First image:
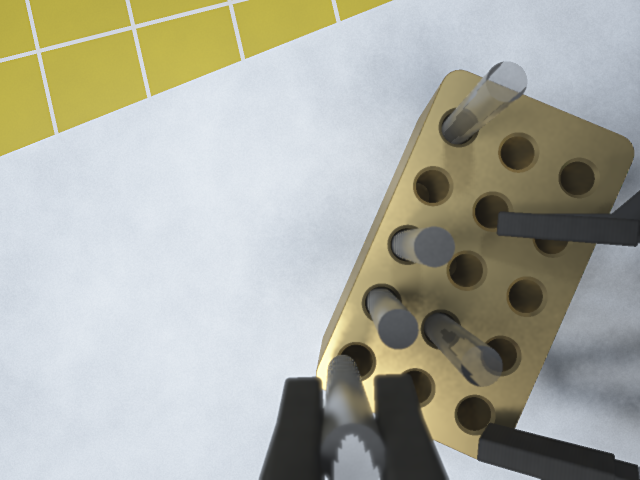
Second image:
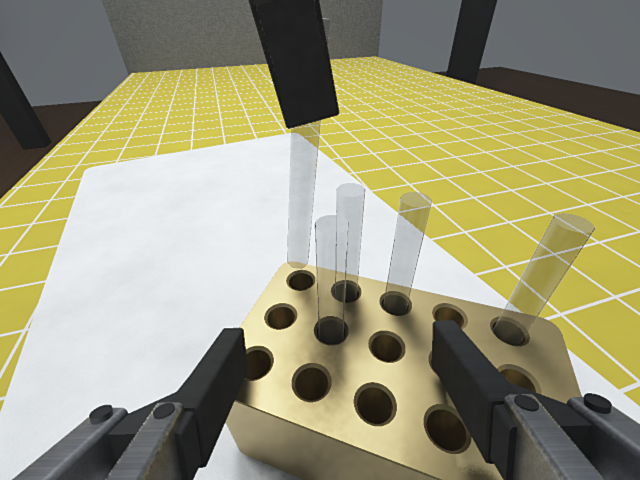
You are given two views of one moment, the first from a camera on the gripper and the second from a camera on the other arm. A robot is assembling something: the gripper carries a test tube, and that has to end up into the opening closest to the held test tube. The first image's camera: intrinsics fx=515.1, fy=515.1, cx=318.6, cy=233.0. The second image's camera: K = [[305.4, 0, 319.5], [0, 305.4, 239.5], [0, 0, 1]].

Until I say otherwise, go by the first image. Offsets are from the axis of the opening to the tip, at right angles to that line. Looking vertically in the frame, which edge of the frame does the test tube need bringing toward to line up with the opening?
The top edge
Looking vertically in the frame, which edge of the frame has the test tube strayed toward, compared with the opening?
The bottom edge
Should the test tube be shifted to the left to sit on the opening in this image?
No
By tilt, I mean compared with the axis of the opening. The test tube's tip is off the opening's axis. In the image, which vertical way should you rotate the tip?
Up
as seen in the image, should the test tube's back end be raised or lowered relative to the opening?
it should be lowered.
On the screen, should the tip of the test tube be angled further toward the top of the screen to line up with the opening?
Yes
